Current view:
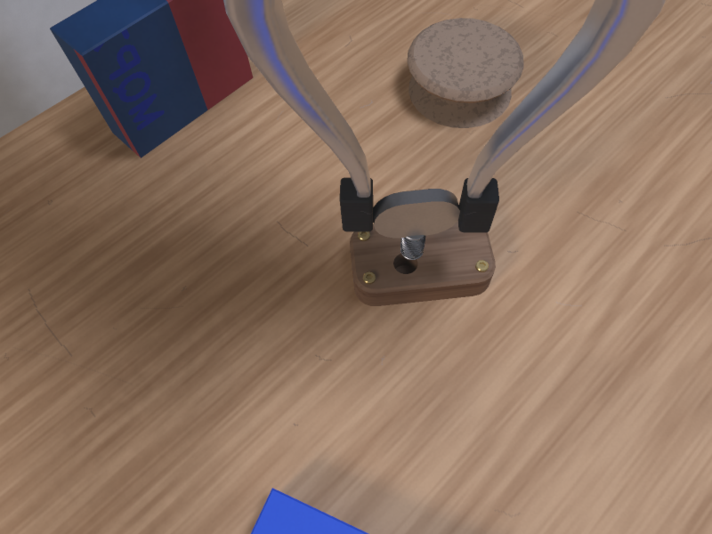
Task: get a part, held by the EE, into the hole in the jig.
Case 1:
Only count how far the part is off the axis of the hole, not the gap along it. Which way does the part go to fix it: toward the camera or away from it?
Away from the camera, 1.1 mm.
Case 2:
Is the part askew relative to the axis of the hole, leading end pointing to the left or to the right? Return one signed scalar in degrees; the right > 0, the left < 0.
0
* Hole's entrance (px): (405, 263)
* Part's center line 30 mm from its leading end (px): (417, 198)
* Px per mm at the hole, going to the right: 2.8
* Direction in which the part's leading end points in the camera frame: [0.03, 0.48, 0.88]
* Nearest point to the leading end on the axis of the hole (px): (407, 247)
